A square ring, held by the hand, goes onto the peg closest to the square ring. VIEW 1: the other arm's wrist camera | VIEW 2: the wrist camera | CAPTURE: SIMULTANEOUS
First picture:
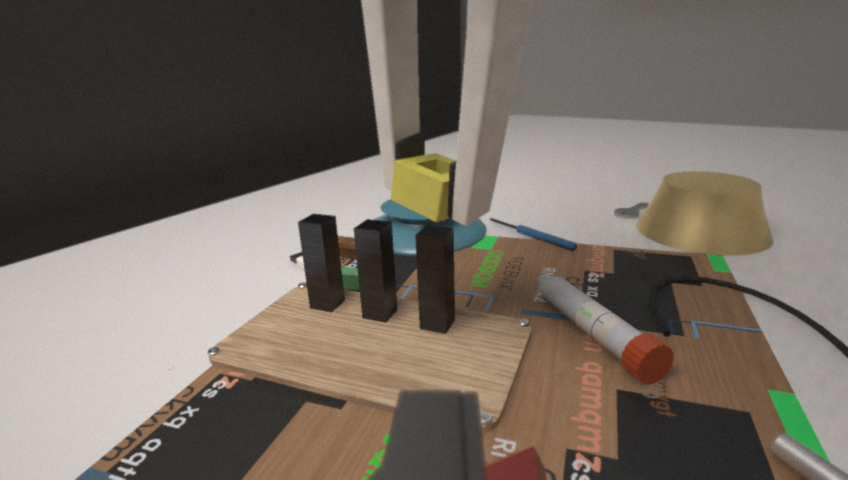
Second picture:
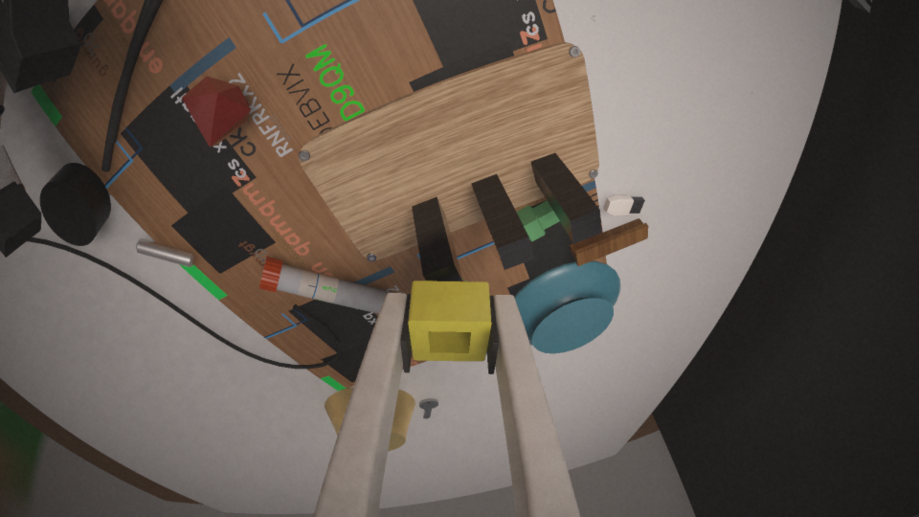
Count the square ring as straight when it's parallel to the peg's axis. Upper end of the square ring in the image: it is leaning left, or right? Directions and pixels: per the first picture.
right
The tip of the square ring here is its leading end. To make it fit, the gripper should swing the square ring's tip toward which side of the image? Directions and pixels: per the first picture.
Right
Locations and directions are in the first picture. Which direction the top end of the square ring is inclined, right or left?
It is inclined to the right.
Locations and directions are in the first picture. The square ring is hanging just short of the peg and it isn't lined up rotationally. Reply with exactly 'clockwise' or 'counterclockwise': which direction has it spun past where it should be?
clockwise
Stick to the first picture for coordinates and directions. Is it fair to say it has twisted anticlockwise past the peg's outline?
No
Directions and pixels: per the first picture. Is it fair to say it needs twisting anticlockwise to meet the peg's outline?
Yes
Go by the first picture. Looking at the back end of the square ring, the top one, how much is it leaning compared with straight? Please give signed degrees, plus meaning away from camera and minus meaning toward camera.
-4°
